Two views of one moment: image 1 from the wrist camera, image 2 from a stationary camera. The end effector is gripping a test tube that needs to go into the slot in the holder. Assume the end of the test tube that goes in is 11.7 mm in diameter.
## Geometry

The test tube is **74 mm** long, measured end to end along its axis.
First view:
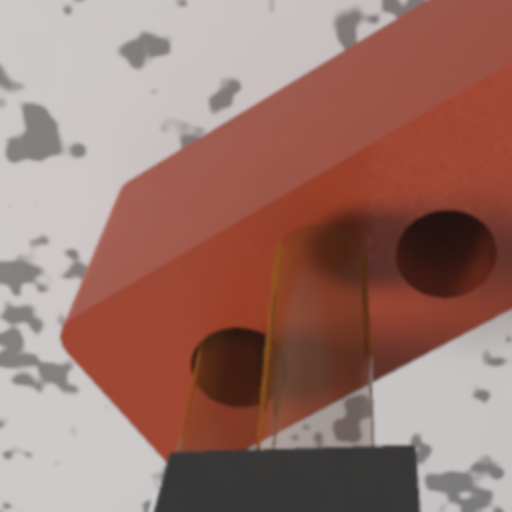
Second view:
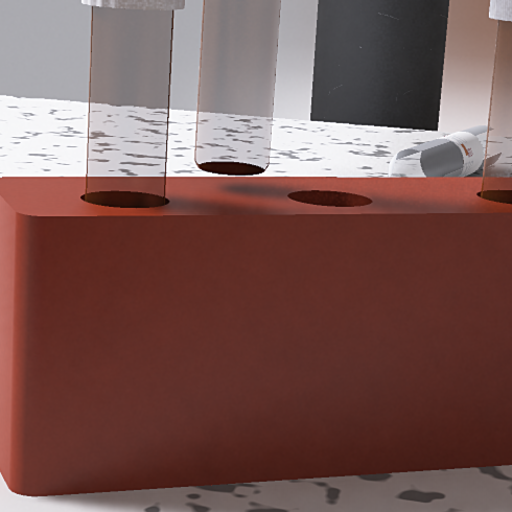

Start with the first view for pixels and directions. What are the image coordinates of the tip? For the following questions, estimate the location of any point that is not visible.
x=320, y=260
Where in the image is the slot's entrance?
x=446, y=254
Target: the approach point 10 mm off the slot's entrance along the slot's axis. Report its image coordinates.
x=451, y=295
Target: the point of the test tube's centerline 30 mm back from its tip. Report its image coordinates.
x=316, y=415
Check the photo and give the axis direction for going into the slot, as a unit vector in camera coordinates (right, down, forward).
[-0.03, -0.45, 0.89]
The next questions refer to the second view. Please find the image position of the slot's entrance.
x=329, y=198
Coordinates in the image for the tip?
x=231, y=168
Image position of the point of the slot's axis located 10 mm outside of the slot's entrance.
x=334, y=133
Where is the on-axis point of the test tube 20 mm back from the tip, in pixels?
x=239, y=39
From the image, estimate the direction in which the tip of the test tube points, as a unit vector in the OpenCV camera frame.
[-0.07, 0.95, 0.29]
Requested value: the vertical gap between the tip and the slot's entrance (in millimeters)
3.0 mm
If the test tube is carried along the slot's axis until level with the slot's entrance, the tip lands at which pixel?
x=230, y=187
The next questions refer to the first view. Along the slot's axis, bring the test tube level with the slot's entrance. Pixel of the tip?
x=321, y=248
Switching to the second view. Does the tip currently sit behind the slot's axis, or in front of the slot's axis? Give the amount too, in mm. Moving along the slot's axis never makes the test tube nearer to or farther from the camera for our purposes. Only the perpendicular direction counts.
Behind, 4.2 mm
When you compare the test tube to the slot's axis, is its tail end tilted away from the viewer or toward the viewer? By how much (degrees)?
Toward, 2 degrees
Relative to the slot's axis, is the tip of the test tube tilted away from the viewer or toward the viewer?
Away
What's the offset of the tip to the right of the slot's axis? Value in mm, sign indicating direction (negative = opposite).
-15.5
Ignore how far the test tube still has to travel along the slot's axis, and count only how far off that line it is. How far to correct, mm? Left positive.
-15.5 mm
